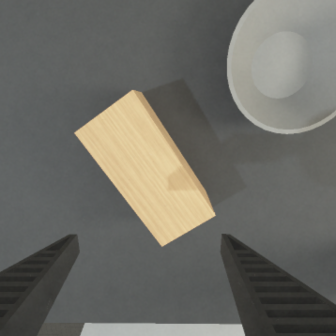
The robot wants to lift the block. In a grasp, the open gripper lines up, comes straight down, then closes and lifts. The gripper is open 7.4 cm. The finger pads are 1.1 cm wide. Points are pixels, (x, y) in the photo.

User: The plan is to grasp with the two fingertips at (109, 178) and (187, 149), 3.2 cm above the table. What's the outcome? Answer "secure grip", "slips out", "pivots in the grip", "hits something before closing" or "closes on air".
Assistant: secure grip
